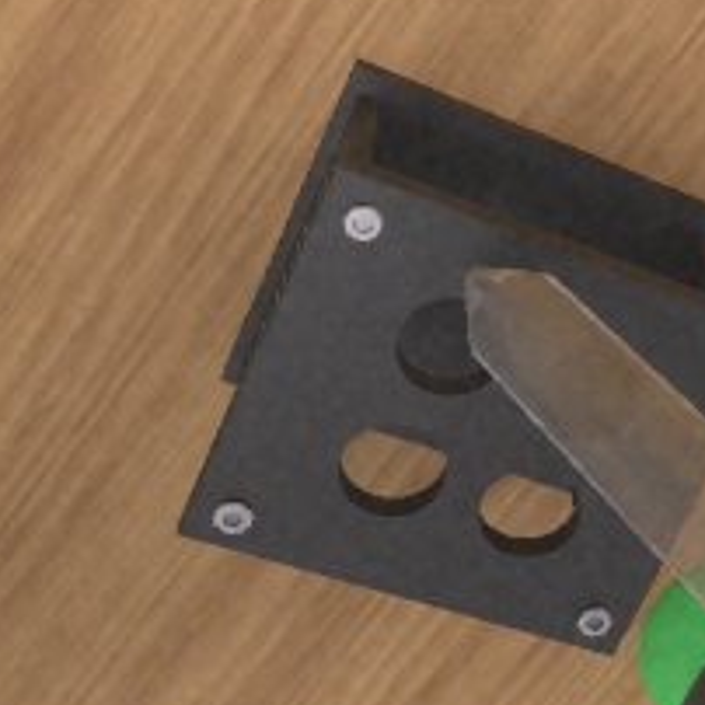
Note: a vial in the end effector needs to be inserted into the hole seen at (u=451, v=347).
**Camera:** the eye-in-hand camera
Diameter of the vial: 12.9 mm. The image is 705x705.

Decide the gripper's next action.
Tilt the vial's tail end 23° left and 6° toward the camera, pivoting on its tip. Move the vial 0.34 cm left and 1.08 cm away from the camera. Then guide it straight in.
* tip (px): (477, 278)
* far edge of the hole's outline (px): (453, 395)
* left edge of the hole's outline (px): (395, 350)
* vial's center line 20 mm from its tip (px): (553, 355)
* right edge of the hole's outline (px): (506, 345)
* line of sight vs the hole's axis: 26°
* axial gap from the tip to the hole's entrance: 0.34 cm
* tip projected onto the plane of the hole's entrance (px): (476, 268)
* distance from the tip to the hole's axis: 1.13 cm
